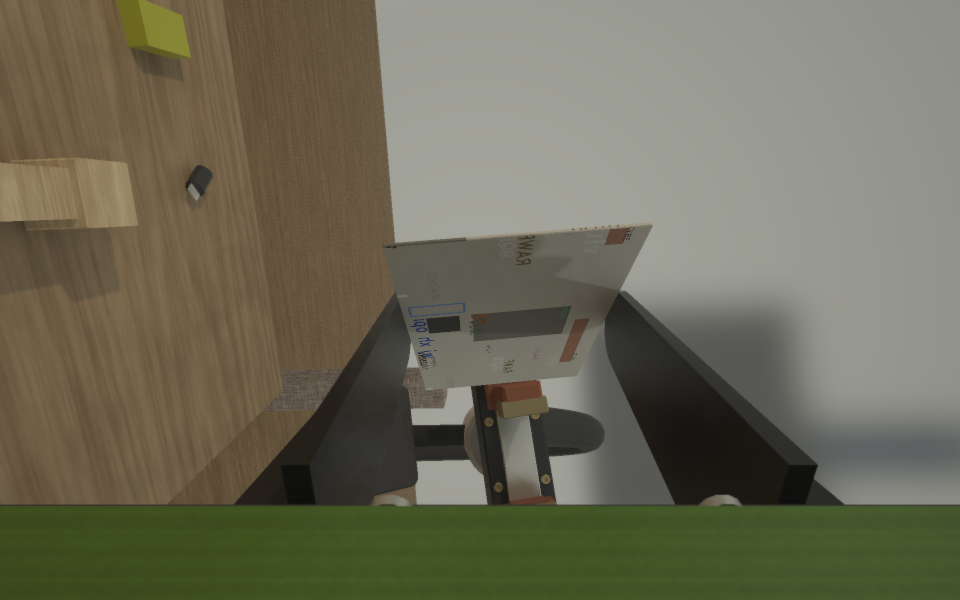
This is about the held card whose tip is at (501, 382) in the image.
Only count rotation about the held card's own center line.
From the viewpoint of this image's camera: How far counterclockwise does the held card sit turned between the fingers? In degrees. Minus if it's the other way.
6
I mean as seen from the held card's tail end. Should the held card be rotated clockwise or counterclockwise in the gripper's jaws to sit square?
Clockwise
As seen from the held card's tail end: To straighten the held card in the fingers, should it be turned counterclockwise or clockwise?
Clockwise
